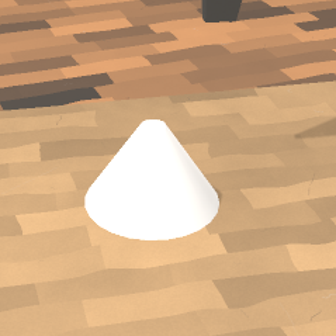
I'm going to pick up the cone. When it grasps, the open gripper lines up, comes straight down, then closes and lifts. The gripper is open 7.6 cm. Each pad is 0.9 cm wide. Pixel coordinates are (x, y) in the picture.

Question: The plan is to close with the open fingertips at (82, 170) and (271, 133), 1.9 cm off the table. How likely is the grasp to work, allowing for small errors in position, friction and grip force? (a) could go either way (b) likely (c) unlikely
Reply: a
